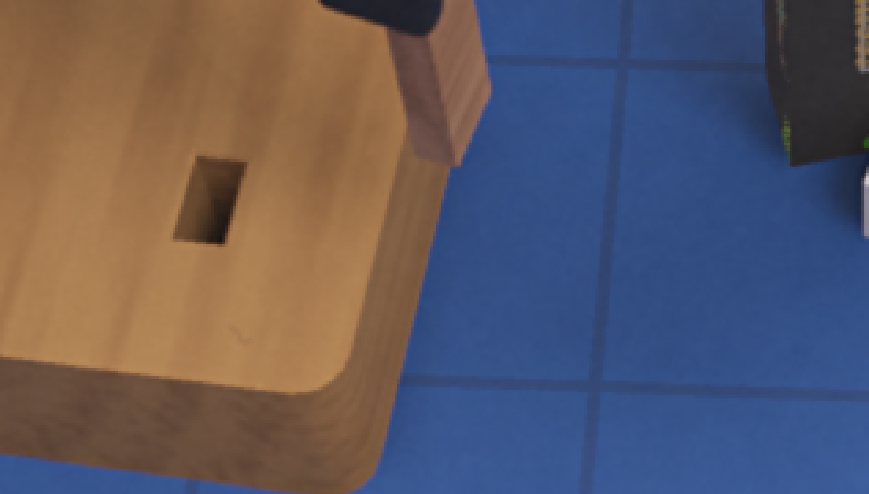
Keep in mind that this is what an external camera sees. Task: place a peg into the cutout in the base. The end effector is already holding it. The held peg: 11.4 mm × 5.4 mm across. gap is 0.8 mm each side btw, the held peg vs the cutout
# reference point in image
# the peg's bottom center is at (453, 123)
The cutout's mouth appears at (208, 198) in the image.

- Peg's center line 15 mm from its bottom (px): (438, 52)
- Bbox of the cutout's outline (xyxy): [170, 153, 246, 243]
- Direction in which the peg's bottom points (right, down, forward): [0.02, 0.48, 0.88]
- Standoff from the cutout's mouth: 34.4 mm
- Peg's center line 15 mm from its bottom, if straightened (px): (439, 53)
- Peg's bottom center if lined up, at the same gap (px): (158, 50)
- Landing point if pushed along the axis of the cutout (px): (482, 268)

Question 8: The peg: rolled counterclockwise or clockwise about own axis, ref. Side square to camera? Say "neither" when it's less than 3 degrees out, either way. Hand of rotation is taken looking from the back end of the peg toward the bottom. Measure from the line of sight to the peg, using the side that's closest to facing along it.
Clockwise

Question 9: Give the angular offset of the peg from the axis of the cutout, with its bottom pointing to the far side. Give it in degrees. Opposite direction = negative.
-1

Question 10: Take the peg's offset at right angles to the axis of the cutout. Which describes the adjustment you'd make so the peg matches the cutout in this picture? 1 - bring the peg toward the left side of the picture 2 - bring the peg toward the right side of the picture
1

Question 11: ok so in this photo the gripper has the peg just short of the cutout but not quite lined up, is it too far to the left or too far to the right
too far to the right

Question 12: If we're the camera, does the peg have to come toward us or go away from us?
away from us

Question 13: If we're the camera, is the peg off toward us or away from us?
toward us

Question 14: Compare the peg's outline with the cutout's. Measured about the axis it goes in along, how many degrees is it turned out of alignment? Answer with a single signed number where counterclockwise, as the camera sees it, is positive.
-9 degrees

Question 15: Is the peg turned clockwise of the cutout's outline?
Yes.
